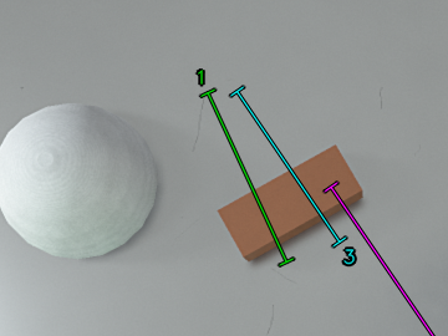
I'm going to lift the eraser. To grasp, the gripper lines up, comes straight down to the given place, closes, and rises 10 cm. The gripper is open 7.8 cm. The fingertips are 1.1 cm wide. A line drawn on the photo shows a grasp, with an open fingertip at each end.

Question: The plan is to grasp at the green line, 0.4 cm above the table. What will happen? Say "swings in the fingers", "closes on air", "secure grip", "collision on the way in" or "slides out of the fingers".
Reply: secure grip
